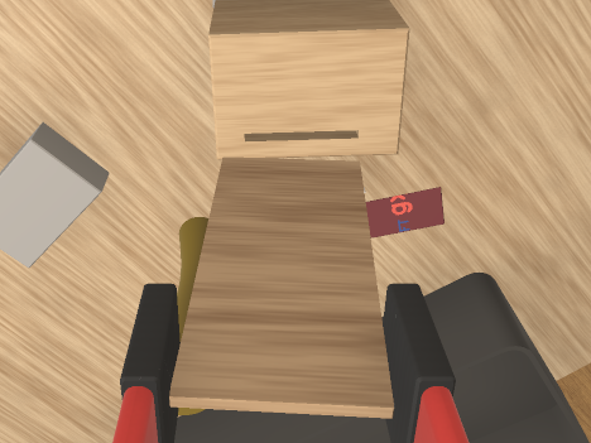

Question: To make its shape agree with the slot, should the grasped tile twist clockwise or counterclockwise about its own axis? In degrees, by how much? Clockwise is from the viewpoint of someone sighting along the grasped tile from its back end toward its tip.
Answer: counterclockwise, 1.8°
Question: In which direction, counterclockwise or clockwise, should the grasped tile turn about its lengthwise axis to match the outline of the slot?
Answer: counterclockwise
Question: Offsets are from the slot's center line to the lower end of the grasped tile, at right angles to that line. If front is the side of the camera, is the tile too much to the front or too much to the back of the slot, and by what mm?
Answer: Too much to the front, 11.0 mm.
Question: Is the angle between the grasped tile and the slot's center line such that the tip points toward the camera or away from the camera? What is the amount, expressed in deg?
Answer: toward, 1.1°
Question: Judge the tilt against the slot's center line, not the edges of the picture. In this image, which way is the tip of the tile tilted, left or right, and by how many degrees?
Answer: Right, 4.2 degrees
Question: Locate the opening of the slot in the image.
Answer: (301, 135)
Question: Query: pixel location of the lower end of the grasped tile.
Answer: (290, 162)
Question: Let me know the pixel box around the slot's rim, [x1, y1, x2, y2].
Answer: [244, 130, 358, 141]
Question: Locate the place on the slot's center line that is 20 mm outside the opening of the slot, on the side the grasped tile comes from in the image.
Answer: (305, 160)
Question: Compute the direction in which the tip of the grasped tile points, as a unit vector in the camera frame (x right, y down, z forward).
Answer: [0.07, -0.55, 0.83]
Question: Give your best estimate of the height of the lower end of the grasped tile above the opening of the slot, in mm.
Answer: 41.7 mm
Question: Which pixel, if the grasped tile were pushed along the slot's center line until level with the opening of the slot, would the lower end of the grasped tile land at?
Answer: (285, 109)
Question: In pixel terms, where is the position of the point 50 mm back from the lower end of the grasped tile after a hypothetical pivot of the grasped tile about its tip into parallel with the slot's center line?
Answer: (301, 259)
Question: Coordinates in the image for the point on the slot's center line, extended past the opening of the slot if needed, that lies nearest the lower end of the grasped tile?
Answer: (310, 192)
